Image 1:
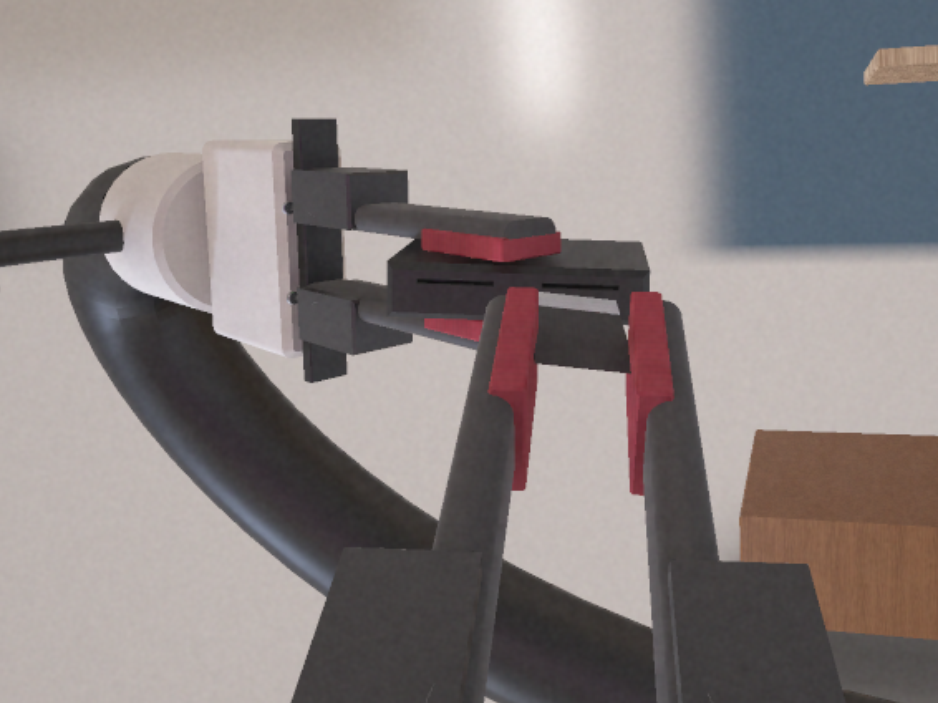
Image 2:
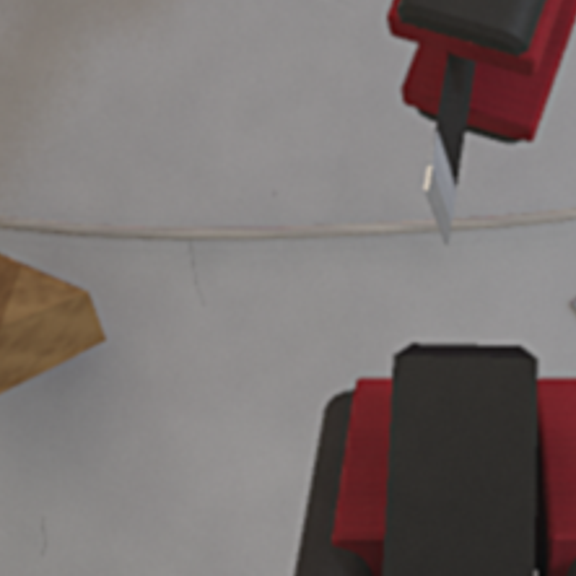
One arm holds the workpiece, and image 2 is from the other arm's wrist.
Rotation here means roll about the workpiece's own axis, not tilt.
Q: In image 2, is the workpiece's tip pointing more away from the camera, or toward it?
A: toward
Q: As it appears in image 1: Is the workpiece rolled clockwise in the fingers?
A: yes
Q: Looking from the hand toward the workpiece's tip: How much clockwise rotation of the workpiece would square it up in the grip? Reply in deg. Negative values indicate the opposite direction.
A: -6
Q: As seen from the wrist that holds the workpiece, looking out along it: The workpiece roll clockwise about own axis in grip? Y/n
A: yes
